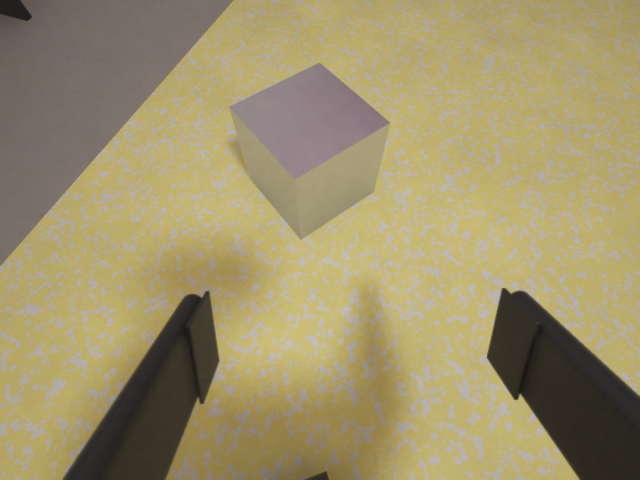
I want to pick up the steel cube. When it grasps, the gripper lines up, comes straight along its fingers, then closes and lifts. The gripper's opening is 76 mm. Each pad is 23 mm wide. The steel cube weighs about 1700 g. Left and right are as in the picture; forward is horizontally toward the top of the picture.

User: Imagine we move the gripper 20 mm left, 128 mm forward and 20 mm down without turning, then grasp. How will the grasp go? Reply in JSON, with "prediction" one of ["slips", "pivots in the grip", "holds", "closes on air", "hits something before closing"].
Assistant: {"prediction": "closes on air"}

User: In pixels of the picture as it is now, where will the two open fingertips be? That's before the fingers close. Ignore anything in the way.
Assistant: (222, 78) and (375, 77)
